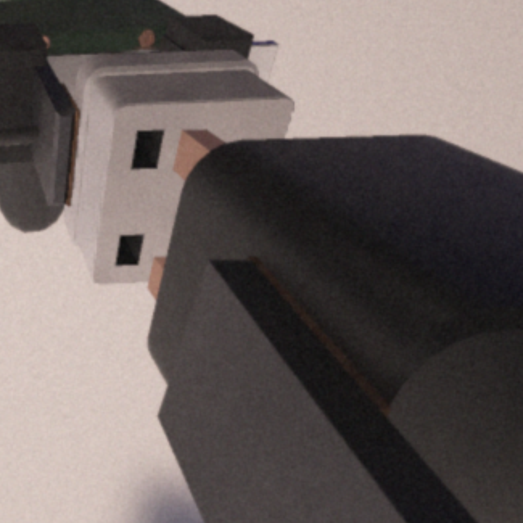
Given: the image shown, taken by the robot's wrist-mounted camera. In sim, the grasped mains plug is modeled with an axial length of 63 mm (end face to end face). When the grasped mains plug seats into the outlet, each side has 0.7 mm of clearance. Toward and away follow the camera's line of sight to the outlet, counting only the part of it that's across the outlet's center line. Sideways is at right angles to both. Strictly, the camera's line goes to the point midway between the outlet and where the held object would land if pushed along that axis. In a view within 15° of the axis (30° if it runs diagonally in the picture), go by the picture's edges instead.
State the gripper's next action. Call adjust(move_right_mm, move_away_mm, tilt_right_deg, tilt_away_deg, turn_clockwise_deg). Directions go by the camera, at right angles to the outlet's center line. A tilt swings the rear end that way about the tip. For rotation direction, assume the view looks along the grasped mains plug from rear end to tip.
adjust(-4.6, 5.6, -4, 0, -2)
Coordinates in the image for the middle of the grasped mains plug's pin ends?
(227, 212)
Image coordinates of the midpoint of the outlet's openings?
(183, 201)
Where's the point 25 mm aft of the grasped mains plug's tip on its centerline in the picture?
(302, 280)
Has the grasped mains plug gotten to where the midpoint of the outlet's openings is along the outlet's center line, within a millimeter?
No
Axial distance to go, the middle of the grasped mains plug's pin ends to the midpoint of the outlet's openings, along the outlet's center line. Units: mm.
20.7 mm
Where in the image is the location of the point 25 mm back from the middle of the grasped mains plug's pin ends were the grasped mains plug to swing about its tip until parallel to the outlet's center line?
(291, 288)
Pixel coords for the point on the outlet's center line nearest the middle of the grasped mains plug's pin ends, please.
(218, 249)
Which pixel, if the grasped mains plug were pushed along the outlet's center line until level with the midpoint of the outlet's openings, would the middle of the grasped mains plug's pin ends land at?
(189, 166)
